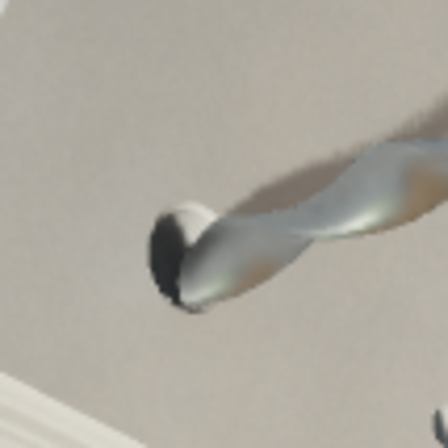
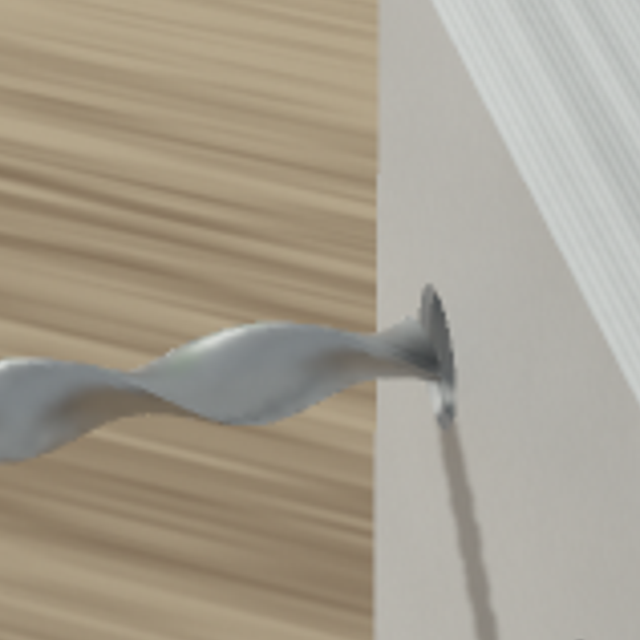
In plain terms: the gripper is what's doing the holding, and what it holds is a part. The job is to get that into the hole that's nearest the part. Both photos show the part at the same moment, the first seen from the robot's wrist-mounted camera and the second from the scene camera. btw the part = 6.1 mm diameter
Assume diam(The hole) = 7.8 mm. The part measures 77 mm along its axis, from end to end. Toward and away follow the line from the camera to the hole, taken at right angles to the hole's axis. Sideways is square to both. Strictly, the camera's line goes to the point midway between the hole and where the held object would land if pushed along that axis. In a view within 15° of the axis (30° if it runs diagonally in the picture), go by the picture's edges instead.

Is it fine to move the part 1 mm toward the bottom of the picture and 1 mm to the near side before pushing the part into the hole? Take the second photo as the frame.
No. Tilt the part's back end 7.3° to the far side, pivoting on its leading end. Then make that move, and slide it straight in.
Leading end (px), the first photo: [194, 273]
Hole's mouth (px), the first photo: [192, 257]
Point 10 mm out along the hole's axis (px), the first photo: [288, 228]
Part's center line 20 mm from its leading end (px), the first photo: [397, 181]
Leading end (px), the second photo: [423, 349]
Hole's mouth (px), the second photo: [437, 357]
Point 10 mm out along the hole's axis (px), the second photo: [275, 377]
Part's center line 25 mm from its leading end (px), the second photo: [26, 408]
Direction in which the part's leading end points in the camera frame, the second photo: [0.95, -0.11, 0.29]
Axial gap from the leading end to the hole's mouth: 1 mm
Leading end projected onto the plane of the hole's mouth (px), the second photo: [431, 348]
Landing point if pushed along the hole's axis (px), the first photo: [189, 275]

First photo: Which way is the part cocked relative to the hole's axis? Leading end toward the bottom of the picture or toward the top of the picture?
Down

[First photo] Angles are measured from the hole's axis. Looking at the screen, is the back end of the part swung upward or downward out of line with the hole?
upward
